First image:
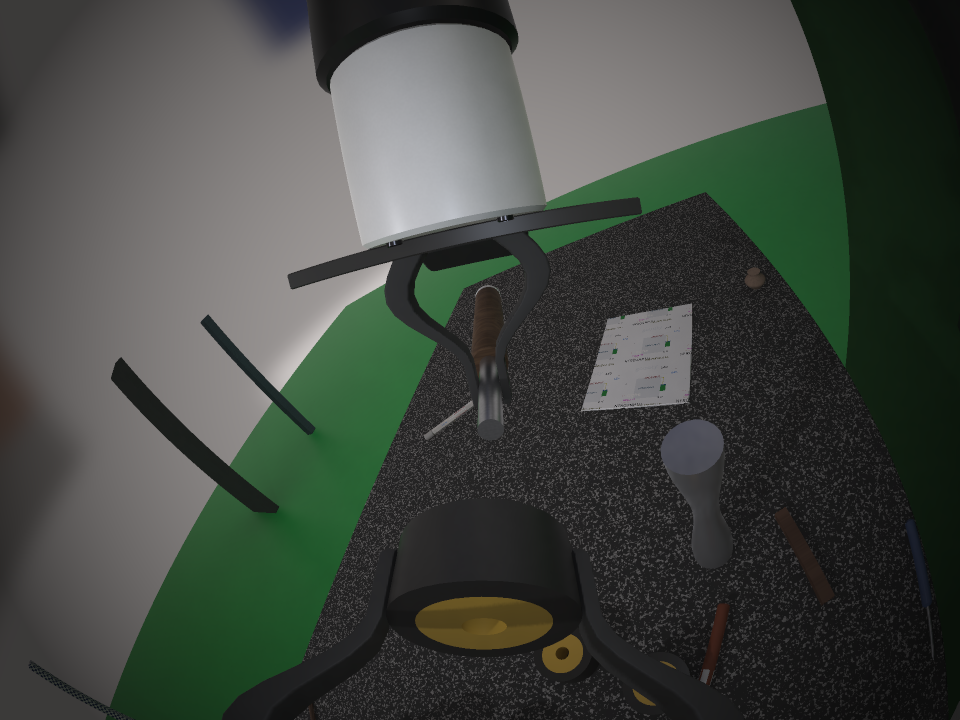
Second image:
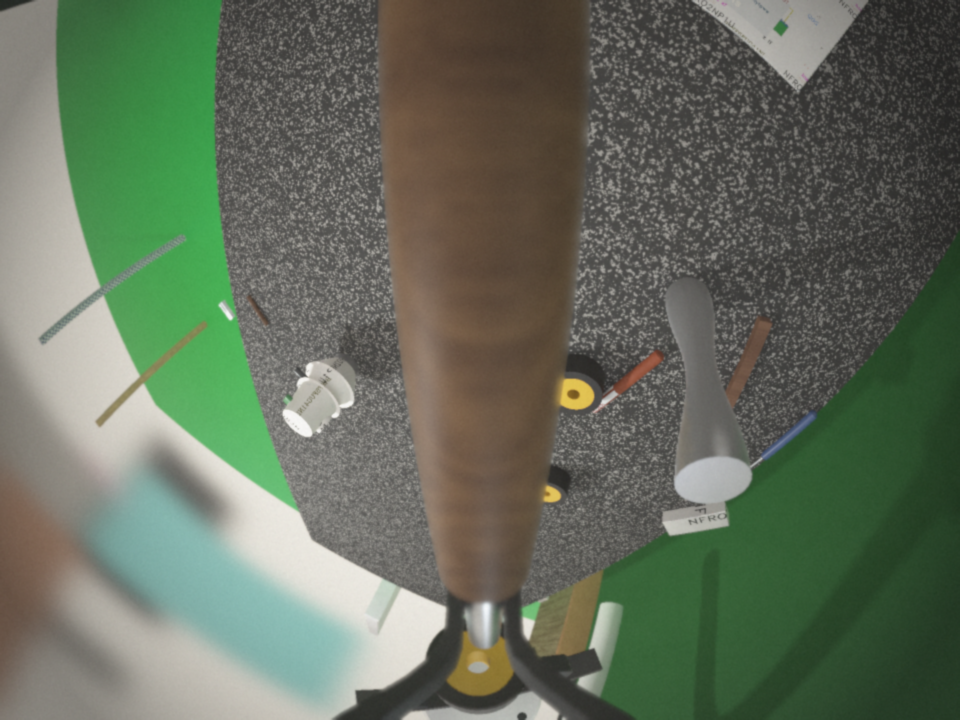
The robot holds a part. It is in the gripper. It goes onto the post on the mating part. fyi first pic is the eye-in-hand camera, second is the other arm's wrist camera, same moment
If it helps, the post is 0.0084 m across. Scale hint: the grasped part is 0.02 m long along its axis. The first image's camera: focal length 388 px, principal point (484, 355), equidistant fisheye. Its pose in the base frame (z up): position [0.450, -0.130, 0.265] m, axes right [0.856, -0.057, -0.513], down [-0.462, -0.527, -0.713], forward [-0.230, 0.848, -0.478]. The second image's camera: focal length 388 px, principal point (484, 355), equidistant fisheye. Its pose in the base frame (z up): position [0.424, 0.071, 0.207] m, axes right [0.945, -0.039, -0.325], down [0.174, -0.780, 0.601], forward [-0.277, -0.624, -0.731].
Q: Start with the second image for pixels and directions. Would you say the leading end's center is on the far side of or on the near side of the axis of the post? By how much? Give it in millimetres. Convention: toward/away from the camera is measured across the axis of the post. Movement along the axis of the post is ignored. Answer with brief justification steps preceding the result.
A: The second image: leading end at (477, 662), post at (484, 634)
The first image: leading end at (484, 551), post at (490, 429)
Let g be the gap along the axis, d the offset away from the second image's camera, and s the offset to the right in the second image
s ≈ -2.2 mm
In the second image it looks 11.0 mm out along the axis: 0.29 g - 0.96 d - 0.03 s = 11.0
In the first image it looks 28.6 mm out along the axis: 0.6 g + 0.79 d - 0.12 s = 28.6
Solving: g = 44.5 mm, d = 2.1 mm
Final answer: 2.1 mm to the far side
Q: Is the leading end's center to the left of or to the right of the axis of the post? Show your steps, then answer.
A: Leading end at (477, 662), post at (484, 634)
Gap along the axis ≈ 44.5 mm
Pushed straight on, it lands at (475, 628)
Its miss has a component of 8.2 px left
Scale that way ≈ 3.75 px/mm
Offset = 8.2 / 3.75 = 2.2 mm
Final answer: Left
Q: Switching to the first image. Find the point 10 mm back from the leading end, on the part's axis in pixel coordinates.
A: (484, 587)
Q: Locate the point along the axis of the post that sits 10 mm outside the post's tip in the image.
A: (491, 450)
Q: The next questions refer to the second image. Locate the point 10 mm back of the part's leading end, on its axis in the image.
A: (478, 667)
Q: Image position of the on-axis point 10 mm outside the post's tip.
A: (484, 643)
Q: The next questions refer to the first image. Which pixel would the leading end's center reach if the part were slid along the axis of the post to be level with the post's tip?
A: (484, 435)
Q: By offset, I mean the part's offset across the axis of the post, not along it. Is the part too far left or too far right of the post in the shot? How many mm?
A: Left, 1.8 mm
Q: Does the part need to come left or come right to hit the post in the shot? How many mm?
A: Right, 1.8 mm
